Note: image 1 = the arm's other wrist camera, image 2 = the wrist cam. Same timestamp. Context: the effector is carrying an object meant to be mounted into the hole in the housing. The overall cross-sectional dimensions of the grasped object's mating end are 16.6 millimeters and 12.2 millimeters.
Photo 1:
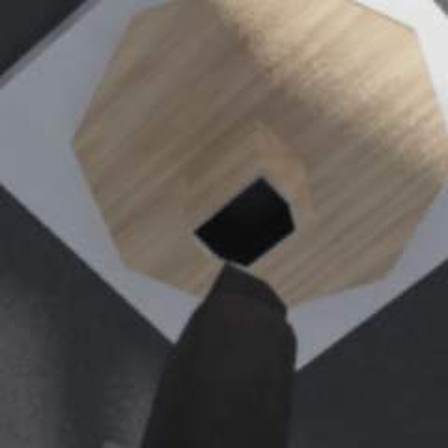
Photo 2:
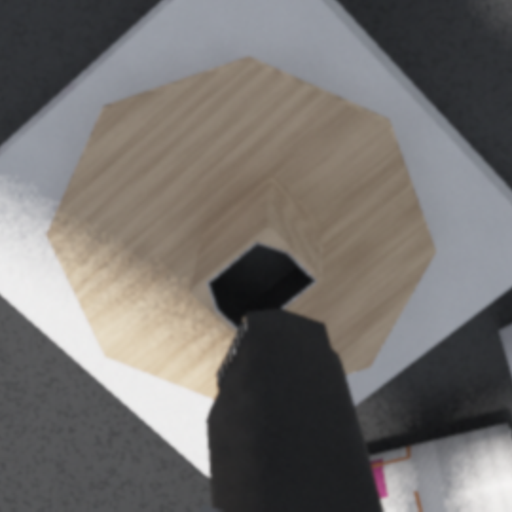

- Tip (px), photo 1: (237, 317)
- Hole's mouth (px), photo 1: (249, 226)
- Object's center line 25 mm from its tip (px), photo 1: (216, 423)
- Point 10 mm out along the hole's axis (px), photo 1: (251, 257)
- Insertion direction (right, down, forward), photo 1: [-0.01, -0.31, 0.95]
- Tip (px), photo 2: (266, 353)
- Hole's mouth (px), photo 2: (256, 286)
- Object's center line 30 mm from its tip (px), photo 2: (290, 491)
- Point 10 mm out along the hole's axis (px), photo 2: (253, 317)
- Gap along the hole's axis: 24.0 mm
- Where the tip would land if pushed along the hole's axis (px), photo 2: (271, 275)
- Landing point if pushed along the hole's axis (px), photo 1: (234, 237)
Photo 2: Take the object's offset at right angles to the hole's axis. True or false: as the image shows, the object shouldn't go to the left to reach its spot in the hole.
False
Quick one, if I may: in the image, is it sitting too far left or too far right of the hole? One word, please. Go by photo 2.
right
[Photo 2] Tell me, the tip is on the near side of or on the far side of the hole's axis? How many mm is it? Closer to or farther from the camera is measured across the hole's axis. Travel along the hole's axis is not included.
Near side, 2.4 mm
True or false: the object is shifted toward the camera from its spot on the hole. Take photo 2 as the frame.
True
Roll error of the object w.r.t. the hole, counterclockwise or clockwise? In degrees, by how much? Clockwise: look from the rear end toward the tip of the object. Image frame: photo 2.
Counterclockwise, 22.2 degrees
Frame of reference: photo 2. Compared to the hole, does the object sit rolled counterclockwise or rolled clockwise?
Counterclockwise
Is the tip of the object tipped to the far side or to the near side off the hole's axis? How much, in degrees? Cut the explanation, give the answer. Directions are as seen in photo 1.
Far side, 1.7 degrees
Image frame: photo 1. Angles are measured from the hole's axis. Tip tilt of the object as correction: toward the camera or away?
As correction, the tip should be tilted 1.7° toward the camera.
